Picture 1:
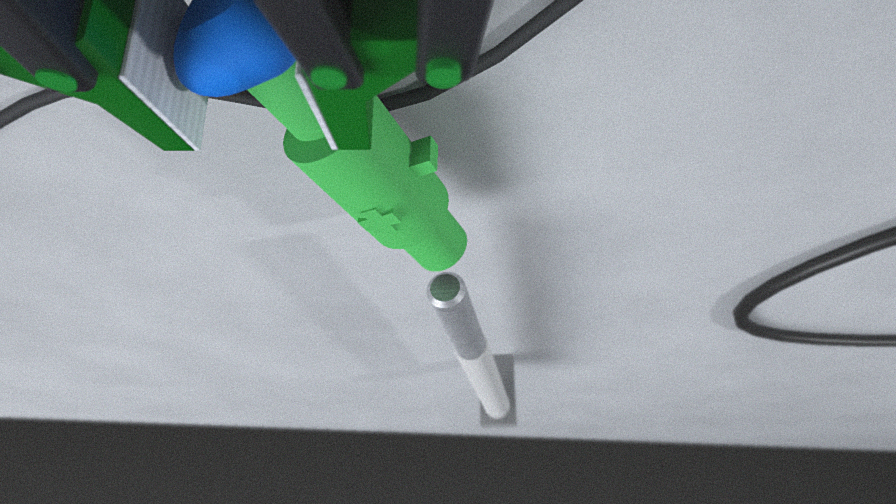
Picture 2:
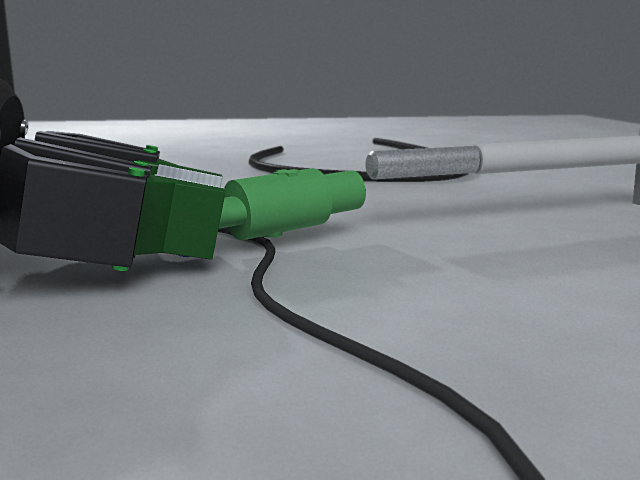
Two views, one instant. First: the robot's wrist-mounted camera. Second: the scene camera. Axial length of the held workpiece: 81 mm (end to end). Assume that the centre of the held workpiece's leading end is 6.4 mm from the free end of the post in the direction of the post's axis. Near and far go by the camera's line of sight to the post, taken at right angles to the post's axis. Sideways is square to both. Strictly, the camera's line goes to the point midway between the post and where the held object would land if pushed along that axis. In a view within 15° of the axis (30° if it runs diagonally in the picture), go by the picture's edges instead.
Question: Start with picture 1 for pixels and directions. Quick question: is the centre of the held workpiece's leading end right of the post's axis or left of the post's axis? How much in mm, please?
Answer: 3.6 mm right

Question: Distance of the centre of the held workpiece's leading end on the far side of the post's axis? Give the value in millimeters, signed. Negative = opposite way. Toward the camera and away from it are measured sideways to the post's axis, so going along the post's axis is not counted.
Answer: 8.6

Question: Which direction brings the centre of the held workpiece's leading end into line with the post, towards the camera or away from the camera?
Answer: towards

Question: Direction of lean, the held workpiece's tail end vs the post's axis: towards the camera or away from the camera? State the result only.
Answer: away

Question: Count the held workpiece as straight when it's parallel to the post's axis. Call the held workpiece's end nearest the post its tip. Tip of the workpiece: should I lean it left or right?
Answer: Left.

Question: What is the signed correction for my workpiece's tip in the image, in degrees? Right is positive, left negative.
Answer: -13°
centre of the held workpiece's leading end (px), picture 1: (442, 247)
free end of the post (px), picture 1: (445, 287)
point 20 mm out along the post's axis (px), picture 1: (429, 252)
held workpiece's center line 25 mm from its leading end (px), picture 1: (396, 196)
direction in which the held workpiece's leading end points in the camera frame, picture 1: [0.43, 0.48, 0.76]
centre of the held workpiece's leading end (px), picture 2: (354, 189)
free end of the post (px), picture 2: (369, 165)
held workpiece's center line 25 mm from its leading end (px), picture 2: (301, 199)
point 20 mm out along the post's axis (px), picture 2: (321, 168)
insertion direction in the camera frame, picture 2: [0.94, -0.09, 0.32]
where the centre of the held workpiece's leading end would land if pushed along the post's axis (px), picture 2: (369, 188)
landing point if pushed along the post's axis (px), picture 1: (446, 258)

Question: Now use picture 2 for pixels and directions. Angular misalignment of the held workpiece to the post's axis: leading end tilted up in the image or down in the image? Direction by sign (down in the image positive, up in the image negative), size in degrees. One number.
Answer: -5
